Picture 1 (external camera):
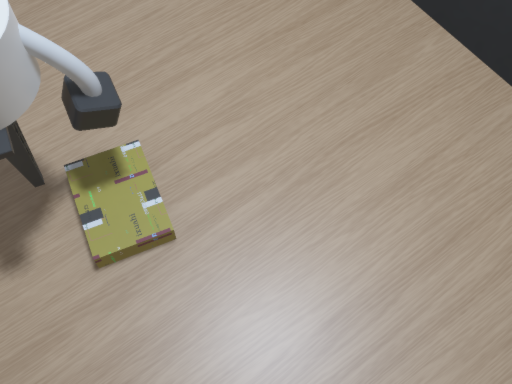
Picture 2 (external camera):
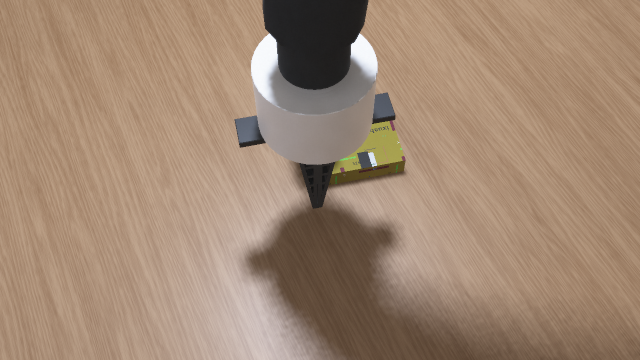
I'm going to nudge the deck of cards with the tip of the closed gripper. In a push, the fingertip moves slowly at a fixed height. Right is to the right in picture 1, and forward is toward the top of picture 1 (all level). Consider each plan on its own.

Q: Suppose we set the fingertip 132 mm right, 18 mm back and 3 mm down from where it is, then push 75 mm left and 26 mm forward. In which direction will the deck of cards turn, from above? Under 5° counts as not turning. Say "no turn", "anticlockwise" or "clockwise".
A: anticlockwise

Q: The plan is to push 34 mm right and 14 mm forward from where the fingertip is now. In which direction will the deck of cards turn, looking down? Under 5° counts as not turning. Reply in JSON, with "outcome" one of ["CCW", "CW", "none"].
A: {"outcome": "CW"}

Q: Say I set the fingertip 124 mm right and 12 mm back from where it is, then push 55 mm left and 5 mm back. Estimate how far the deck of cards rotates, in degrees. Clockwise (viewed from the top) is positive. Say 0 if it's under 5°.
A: 0

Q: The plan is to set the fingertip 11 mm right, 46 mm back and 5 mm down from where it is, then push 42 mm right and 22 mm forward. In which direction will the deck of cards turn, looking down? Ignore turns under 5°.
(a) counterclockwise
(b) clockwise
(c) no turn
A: c

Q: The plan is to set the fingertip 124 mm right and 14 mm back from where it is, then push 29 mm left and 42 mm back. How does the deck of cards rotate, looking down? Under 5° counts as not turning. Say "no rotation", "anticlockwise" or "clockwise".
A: clockwise

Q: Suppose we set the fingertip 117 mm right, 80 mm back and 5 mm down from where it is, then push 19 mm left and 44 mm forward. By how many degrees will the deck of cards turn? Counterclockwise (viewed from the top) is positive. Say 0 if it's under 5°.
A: 8
